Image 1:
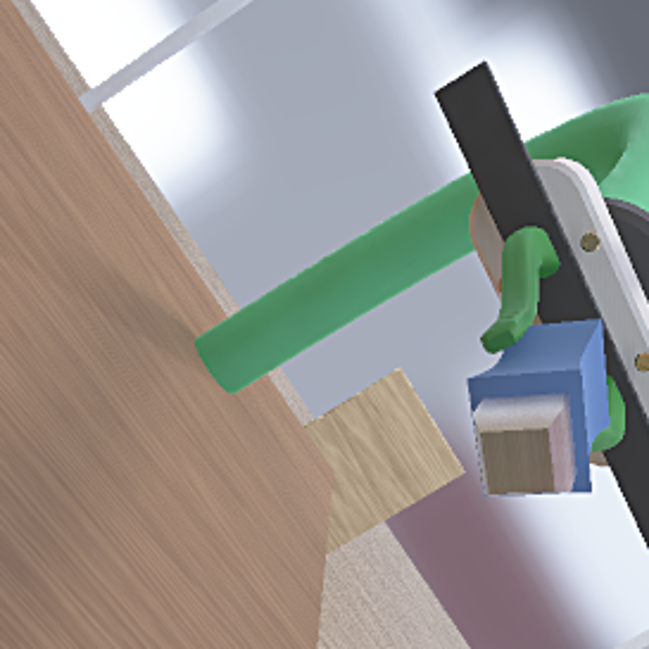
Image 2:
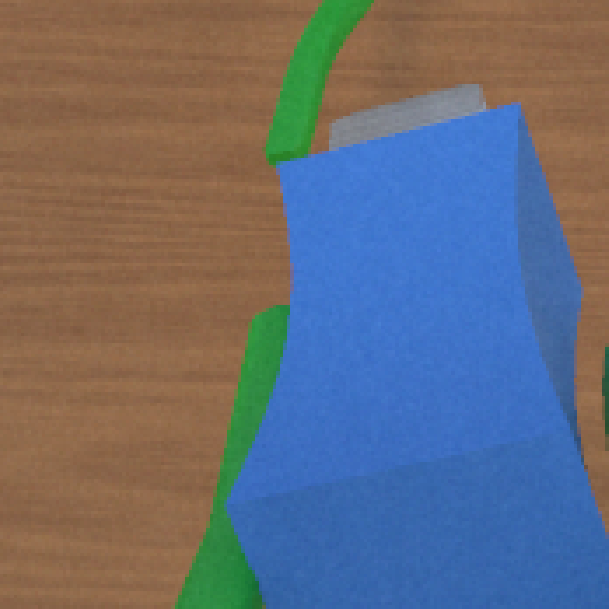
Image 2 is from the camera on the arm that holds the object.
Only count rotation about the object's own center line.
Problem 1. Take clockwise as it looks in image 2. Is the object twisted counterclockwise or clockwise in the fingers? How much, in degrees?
counterclockwise, 20 degrees
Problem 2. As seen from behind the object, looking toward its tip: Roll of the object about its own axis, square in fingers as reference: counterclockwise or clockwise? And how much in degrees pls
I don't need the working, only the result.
counterclockwise, 20 degrees
